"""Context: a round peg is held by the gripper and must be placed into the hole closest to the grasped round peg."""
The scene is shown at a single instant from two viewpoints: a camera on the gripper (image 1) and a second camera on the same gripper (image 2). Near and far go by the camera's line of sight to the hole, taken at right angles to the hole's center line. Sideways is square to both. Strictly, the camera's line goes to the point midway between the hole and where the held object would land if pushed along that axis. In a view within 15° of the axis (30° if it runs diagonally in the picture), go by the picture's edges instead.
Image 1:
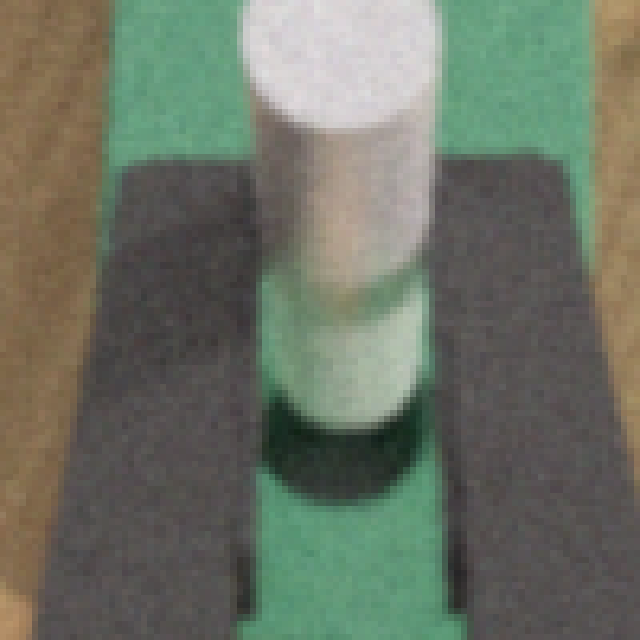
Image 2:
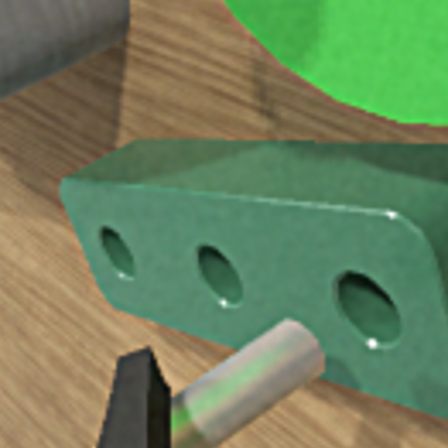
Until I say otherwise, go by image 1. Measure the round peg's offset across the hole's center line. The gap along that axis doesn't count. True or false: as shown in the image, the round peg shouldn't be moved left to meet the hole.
False
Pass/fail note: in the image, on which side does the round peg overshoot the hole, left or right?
Right
